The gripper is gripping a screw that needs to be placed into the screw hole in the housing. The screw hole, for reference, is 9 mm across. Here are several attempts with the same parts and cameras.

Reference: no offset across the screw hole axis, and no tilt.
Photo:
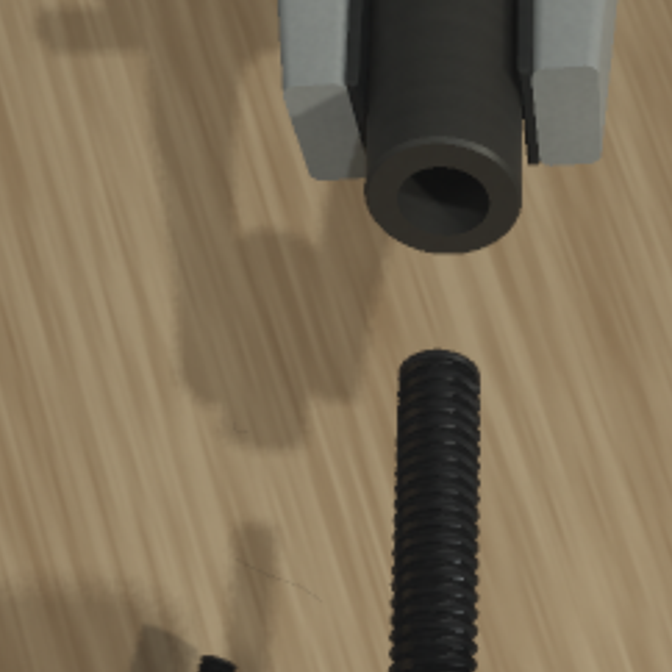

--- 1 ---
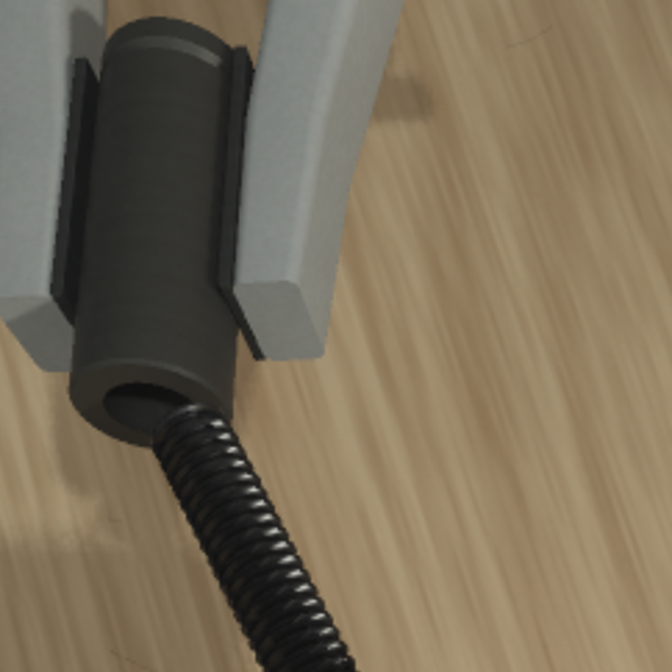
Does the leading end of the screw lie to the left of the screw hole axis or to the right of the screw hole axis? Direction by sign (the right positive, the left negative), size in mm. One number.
3.5
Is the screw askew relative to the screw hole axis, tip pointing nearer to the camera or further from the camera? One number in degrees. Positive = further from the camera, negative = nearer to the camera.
12

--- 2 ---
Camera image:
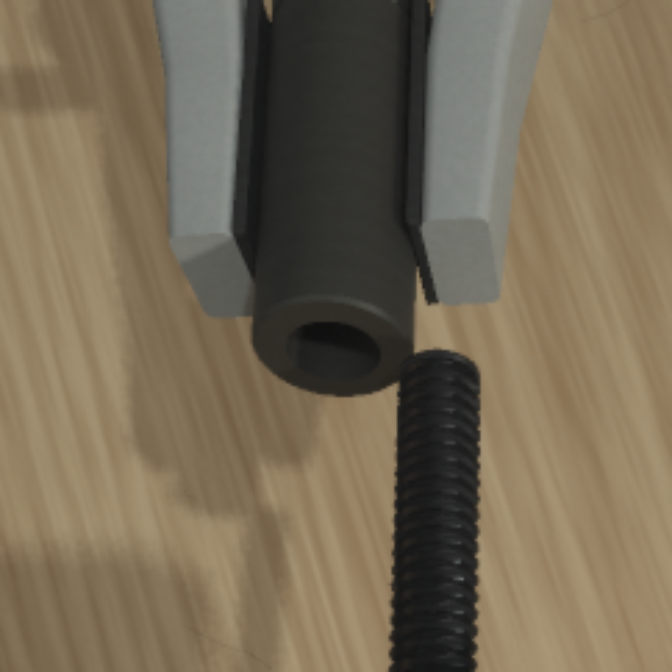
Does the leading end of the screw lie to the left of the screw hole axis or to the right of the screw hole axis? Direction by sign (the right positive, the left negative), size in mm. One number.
10.1
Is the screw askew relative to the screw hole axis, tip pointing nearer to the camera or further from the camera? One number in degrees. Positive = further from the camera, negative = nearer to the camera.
0
